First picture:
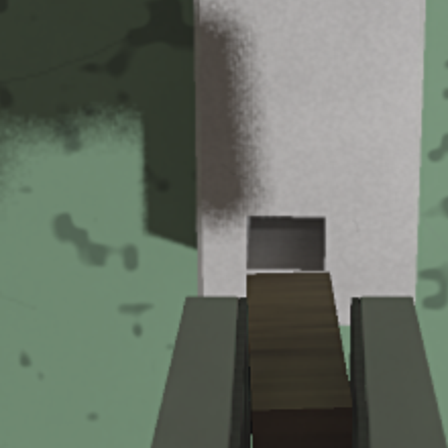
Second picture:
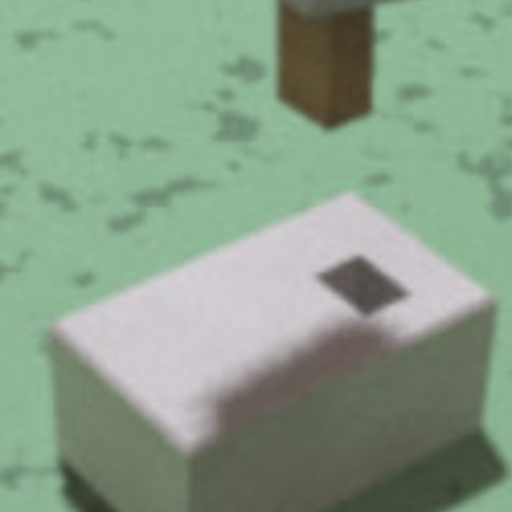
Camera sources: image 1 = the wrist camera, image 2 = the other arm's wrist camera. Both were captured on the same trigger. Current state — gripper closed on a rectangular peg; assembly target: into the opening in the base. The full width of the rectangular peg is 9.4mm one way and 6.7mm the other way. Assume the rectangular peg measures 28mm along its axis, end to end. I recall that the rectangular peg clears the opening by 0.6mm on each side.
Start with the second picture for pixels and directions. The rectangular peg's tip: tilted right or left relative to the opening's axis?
right
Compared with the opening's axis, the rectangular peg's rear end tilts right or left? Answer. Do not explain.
left
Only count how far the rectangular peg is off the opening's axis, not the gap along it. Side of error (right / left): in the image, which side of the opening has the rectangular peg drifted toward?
Left
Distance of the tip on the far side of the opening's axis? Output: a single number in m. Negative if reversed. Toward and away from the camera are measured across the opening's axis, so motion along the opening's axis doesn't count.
-0.0045
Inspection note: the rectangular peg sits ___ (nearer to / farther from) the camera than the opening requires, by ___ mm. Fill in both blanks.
Nearer to, 4.5 mm
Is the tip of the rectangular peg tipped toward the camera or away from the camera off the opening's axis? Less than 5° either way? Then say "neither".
neither
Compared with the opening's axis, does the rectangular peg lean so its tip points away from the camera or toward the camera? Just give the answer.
toward
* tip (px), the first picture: (288,299)
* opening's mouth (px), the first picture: (285,243)
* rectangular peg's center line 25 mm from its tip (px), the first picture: (301,424)
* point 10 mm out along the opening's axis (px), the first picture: (285,277)
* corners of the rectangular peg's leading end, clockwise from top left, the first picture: (245,273), (329,271), (329,324), (246,327)
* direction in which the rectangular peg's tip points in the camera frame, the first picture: [-0.06, -0.27, 0.96]
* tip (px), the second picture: (324,106)
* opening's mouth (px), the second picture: (362,285)
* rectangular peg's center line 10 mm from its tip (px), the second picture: (325,29)
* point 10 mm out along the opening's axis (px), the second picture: (366,222)
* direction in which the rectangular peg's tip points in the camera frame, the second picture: [0.01, 0.76, 0.66]
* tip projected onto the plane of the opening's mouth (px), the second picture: (315,304)
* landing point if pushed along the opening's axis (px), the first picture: (289,193)
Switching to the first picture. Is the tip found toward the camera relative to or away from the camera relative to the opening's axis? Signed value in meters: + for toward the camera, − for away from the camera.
0.0073
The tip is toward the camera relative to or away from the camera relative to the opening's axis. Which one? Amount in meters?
toward, 0.0073 m
